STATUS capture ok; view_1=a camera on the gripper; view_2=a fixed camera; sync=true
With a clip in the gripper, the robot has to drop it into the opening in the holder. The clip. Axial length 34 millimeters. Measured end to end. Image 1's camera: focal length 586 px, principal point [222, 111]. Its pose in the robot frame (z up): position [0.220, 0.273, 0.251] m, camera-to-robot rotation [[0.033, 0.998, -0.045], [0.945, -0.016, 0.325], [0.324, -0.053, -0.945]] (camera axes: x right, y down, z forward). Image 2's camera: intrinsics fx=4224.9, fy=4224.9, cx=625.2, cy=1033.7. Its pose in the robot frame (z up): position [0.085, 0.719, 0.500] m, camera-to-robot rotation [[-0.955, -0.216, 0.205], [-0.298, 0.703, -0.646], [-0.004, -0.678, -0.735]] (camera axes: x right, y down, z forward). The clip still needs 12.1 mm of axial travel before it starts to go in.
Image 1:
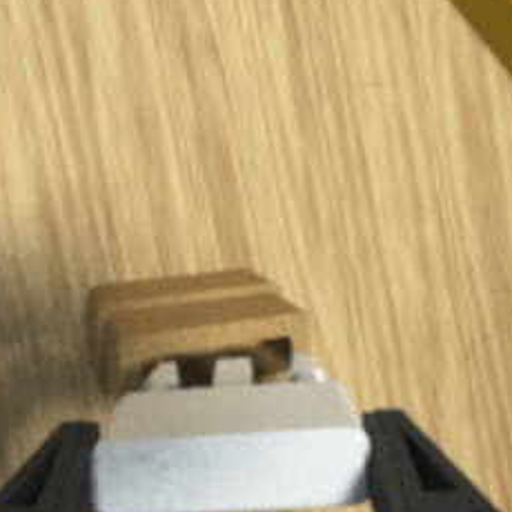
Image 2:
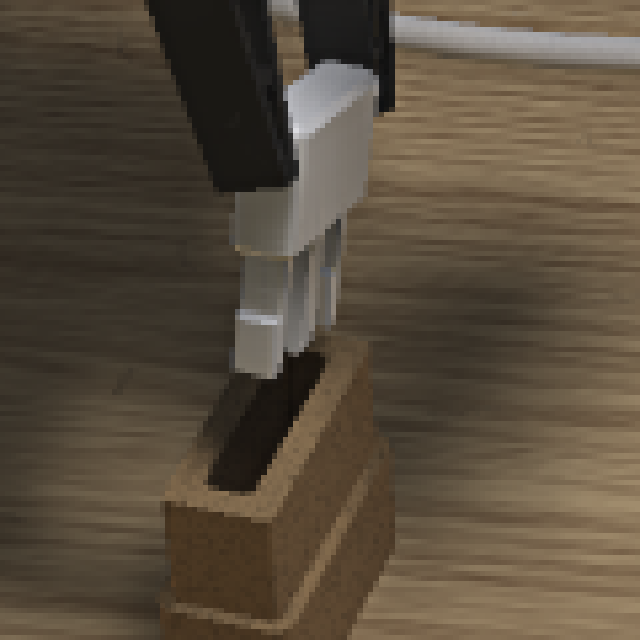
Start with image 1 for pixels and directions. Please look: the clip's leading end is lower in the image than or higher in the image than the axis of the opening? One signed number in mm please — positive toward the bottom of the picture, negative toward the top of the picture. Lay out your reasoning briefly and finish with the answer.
Leading end at [234, 375], opening at [221, 364]
Gap along the axis ≈ 12.1 mm
Pushed straight in, it lands at [213, 352]
Its miss has a component of 13.2 px toward the top of the picture
Scale that way ≈ 5.22 px/mm
Offset = 13.2 / 5.22 = 2.5 mm
So: -2.5
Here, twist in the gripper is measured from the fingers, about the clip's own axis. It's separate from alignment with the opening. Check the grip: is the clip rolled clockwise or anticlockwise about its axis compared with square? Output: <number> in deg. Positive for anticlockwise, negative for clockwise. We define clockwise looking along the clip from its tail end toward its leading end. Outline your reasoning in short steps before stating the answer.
Across its leading end, its midline runs from [159, 380] to [310, 370]
Square in the fingers, that would run from [159, 378] to [310, 372]
So it's rolled about 1° anticlockwise
So: +1
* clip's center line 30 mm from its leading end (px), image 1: [231, 460]
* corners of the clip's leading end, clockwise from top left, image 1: [158, 363], [309, 353], [312, 387], [160, 397]
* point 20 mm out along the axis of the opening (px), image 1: [260, 407]
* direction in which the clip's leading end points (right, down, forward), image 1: [0.04, 0.09, 0.99]
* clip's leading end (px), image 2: [283, 345]
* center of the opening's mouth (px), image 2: [267, 419]
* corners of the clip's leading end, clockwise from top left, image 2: [230, 369], [293, 312], [334, 322], [273, 379]
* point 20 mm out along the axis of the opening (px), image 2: [257, 299]
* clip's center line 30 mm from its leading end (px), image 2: [310, 124]
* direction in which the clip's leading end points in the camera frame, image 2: [-0.15, 0.87, 0.47]
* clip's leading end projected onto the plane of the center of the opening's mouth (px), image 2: [289, 417]
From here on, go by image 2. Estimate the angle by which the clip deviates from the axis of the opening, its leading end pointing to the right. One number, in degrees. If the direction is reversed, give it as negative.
-11
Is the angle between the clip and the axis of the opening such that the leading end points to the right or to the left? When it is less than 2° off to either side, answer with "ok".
left
